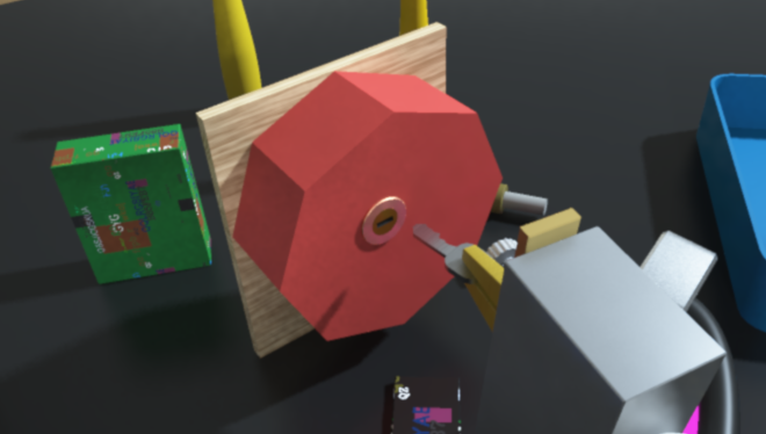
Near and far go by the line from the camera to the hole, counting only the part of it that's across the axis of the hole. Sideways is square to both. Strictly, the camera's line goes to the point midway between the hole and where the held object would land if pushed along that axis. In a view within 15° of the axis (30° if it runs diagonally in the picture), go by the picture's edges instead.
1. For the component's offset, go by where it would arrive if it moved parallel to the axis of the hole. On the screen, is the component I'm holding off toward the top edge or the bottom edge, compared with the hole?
top
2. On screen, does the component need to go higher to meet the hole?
No
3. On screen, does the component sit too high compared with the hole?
Yes
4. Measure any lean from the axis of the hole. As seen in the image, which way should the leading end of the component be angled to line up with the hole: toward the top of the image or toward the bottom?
top
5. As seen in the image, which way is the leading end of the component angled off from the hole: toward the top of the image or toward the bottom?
bottom
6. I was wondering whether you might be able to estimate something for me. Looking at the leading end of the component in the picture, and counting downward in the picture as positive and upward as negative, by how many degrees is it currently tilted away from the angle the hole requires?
+6°
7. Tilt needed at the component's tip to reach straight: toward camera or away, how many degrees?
Away, 10°
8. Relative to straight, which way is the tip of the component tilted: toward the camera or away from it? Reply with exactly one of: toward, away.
toward
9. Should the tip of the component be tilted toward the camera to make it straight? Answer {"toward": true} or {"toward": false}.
{"toward": false}
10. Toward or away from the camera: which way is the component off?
Away from the camera
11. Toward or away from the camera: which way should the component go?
Toward the camera
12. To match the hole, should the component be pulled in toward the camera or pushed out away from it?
Pulled in
